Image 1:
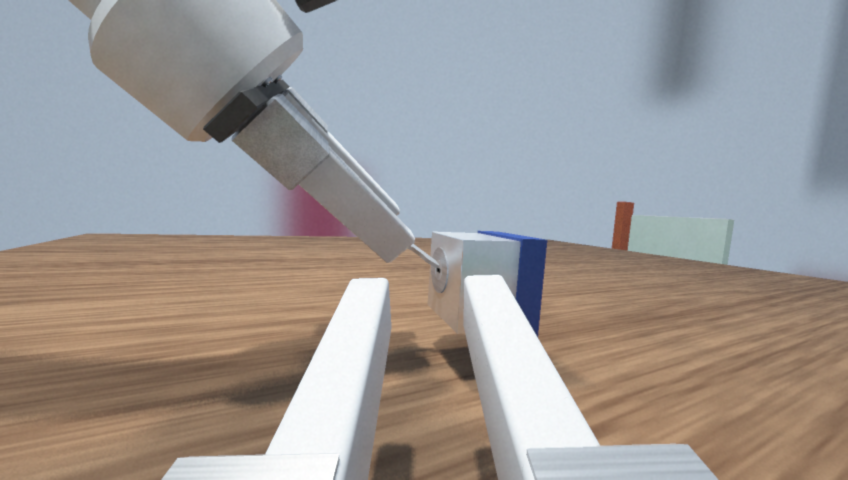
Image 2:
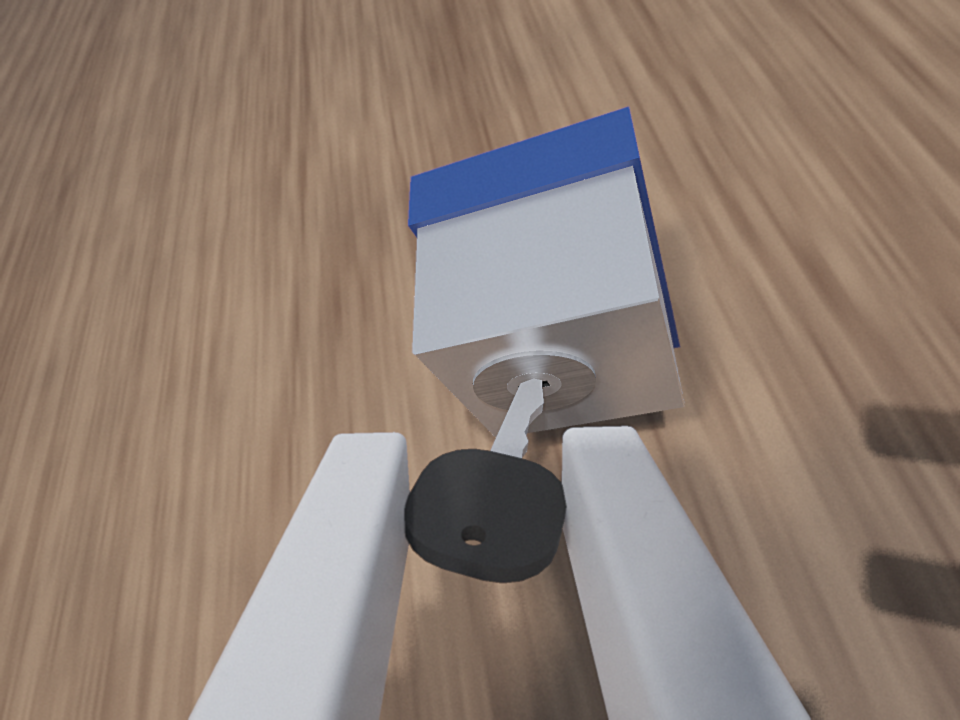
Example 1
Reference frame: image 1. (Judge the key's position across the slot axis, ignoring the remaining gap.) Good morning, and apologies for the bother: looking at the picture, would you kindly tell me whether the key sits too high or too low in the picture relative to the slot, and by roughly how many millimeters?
Too high, by 2.2 mm
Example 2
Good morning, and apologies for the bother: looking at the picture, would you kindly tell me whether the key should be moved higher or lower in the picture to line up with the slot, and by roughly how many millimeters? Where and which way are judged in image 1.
Lower, by 2.2 mm
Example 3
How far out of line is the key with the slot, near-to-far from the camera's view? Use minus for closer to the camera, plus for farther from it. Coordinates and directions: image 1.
-1.9 mm
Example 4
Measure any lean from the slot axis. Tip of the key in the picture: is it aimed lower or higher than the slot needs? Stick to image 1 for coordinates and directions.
lower
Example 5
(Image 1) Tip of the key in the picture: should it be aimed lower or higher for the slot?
higher
